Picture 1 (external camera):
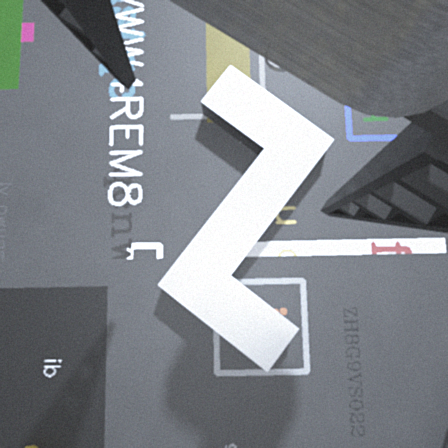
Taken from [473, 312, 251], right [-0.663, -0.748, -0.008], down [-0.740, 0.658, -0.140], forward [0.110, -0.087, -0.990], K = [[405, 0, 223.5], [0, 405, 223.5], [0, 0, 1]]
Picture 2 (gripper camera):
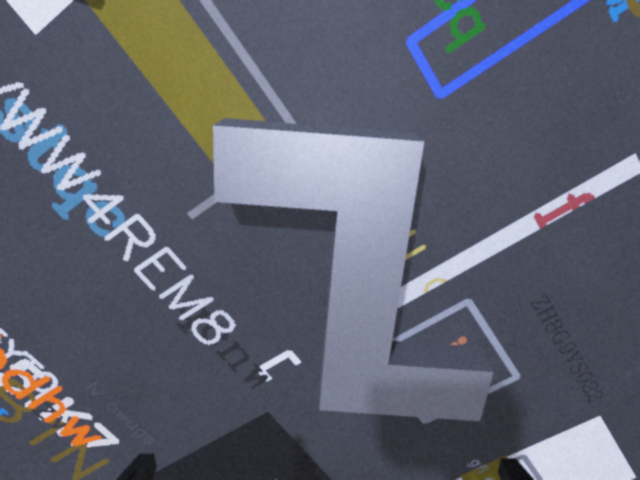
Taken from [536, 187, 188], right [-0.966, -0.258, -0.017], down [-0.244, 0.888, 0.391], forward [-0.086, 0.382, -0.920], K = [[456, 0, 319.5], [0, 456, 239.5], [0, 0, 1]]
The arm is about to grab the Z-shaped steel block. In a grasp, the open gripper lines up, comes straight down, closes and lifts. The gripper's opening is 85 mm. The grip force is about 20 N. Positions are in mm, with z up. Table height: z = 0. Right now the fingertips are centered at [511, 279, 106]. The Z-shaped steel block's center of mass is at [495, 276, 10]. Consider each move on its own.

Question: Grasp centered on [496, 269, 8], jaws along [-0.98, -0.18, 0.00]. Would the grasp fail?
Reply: No

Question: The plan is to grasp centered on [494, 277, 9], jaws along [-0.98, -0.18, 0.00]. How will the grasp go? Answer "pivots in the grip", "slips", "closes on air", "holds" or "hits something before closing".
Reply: holds

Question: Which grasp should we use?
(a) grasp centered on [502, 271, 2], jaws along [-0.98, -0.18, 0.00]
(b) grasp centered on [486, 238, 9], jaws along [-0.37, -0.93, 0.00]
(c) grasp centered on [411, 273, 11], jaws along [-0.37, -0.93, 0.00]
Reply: (a)

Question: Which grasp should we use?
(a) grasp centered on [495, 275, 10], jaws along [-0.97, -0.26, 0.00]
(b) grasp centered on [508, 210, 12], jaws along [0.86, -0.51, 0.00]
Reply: (a)

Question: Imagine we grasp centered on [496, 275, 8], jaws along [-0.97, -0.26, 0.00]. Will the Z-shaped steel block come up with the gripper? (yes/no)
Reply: yes
